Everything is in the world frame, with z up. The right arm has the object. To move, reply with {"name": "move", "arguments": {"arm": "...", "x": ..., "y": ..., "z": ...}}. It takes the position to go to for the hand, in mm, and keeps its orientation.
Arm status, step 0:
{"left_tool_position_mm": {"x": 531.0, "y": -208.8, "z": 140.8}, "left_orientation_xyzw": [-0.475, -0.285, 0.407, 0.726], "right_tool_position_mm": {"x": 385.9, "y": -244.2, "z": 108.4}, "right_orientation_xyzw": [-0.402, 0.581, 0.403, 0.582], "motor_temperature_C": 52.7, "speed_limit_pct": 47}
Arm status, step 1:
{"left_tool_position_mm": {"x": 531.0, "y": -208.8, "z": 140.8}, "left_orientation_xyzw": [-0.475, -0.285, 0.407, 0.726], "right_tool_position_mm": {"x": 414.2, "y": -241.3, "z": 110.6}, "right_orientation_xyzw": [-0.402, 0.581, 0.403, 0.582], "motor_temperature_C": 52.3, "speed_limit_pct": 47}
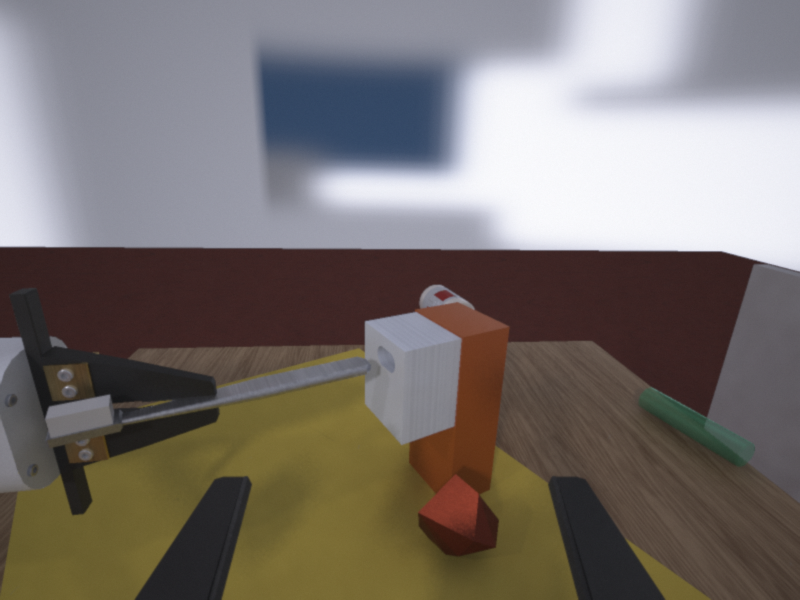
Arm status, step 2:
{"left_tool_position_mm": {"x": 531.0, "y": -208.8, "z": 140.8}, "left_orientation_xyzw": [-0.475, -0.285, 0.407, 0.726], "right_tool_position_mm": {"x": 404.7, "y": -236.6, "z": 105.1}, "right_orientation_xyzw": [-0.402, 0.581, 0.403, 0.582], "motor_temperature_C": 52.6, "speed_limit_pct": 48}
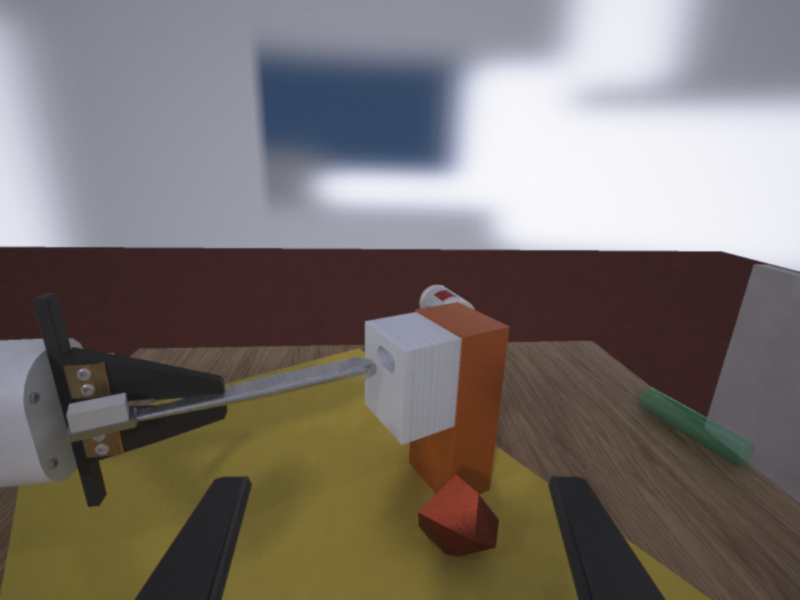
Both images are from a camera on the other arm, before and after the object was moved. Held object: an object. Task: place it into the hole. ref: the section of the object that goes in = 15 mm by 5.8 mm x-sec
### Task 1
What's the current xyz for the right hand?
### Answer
{"x": 404.7, "y": -236.6, "z": 105.1}
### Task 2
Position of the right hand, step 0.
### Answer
{"x": 385.9, "y": -244.2, "z": 108.4}
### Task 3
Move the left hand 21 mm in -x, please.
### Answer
{"name": "move", "arguments": {"arm": "left", "x": 510.0, "y": -208.8, "z": 140.8}}
